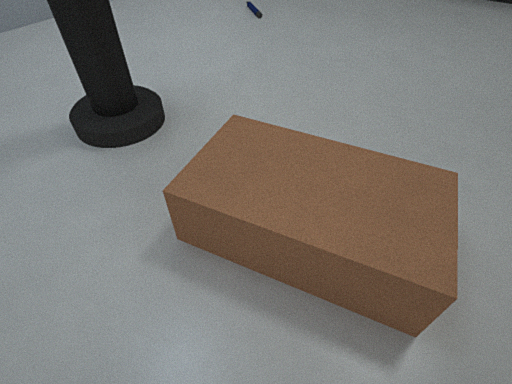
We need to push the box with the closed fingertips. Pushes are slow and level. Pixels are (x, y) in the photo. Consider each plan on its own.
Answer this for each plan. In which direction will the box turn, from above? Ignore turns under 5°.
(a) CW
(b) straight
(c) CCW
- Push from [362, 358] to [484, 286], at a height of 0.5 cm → c
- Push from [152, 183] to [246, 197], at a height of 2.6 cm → b
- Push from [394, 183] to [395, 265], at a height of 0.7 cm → a
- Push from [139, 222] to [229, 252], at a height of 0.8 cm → c
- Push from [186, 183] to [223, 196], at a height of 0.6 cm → b
